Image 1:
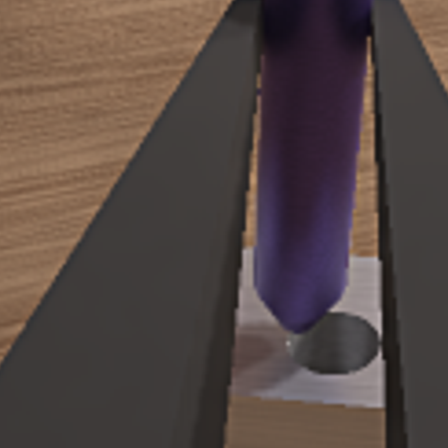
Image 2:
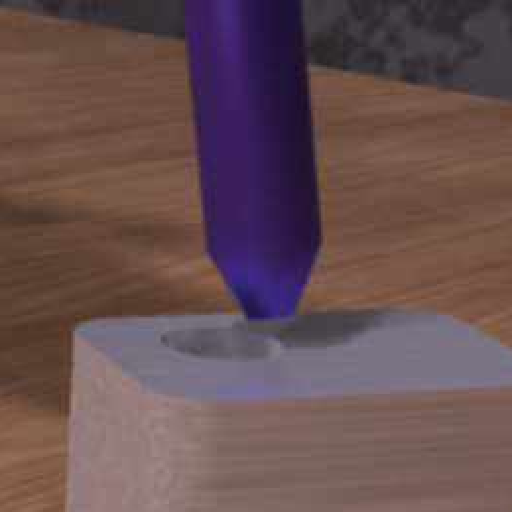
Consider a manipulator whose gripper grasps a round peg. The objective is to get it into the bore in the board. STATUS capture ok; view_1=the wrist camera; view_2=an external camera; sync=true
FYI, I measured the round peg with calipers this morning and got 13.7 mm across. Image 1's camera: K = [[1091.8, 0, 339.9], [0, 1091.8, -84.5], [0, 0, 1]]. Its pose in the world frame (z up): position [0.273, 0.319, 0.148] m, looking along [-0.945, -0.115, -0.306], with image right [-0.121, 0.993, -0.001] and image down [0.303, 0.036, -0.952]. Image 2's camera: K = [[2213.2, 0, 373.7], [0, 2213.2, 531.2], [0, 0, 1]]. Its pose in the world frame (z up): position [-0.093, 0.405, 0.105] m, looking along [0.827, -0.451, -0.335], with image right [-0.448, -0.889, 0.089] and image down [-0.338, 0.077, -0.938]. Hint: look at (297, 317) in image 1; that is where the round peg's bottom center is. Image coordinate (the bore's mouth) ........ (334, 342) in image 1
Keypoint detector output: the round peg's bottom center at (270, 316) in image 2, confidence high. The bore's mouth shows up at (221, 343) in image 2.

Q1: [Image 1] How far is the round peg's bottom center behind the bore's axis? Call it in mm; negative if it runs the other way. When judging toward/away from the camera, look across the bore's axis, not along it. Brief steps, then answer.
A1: Image 1: bottom at (297, 317), bore at (334, 342)
Image 2: bottom at (270, 316), bore at (221, 343)
Let g be the gap along the axis, d the offset away from image 1's camera, and s the offset to the right in image 1
s ≈ -5.5 mm
In image 1 it looks 3.5 mm out along the axis: 0.78 g + 0.63 d + 0.01 s = 3.5
In image 2 it looks 3.6 mm out along the axis: 0.97 g - 0.22 d - 0.14 s = 3.6
Solving: g = 3.3 mm, d = 1.6 mm
Answer: 1.6
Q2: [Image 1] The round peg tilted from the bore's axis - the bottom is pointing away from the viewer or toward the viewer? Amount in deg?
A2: 12° away
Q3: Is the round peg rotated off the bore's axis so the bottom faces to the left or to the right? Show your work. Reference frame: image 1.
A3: Bottom at (297, 317)
50 mm back along its center line: (314, 50)
If it were straight, that would be at (292, 11)
The difference has a component of 22.3 px to the right
At about 7.54 px/mm, that's 22.3 / 7.54 = 3.0 mm
Its tail end leans asin(3.0 / 50) = 3° that way, so its bottom points to the left
Answer: left
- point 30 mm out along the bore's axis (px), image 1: (333, 166)
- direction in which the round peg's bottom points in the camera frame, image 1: [-0.06, 0.87, 0.49]
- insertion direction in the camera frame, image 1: [0.00, 0.95, 0.31]
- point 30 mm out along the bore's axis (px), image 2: (239, 85)
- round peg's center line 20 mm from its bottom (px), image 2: (255, 144)
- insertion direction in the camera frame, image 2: [-0.09, 0.94, 0.34]
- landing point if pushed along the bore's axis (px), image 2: (268, 343)
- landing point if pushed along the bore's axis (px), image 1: (297, 335)
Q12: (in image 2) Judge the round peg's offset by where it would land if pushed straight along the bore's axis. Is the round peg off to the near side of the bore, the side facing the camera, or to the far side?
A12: far
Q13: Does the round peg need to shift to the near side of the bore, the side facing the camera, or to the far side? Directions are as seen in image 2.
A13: near
